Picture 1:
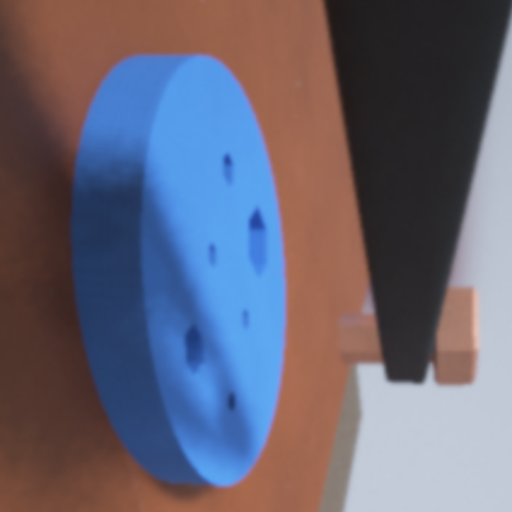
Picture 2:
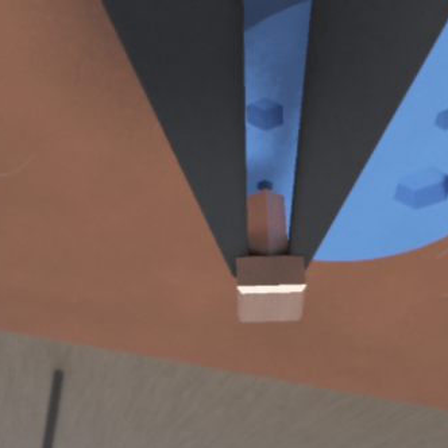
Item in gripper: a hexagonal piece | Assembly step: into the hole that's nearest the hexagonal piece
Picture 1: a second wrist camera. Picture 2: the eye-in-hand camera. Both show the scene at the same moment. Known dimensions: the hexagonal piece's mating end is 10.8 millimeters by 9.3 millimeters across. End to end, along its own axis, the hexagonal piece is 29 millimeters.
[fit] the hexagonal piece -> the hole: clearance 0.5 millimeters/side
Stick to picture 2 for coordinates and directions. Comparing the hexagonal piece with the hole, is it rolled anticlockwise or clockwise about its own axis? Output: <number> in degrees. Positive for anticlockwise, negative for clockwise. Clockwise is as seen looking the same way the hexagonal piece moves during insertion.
-1

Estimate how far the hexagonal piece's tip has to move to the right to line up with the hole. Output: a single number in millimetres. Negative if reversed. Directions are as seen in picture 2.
-0.5

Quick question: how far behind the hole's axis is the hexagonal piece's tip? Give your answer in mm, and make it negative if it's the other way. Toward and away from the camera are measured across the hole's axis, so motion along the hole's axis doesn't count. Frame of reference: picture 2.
-6.2

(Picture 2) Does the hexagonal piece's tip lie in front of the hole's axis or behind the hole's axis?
in front

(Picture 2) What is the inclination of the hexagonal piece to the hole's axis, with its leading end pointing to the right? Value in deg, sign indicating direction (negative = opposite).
-4
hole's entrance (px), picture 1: [194, 349]
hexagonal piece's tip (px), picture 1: [342, 339]
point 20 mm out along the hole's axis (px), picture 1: [280, 353]
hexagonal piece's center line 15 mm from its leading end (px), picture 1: [410, 338]
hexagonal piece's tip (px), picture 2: [265, 204]
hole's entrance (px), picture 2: [265, 115]
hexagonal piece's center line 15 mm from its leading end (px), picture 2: [267, 255]
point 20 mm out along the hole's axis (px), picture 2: [263, 172]
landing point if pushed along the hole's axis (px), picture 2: [267, 97]
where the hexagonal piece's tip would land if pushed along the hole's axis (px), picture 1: [185, 333]

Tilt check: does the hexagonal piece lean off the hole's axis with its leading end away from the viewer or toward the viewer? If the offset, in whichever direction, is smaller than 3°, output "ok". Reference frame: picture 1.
ok
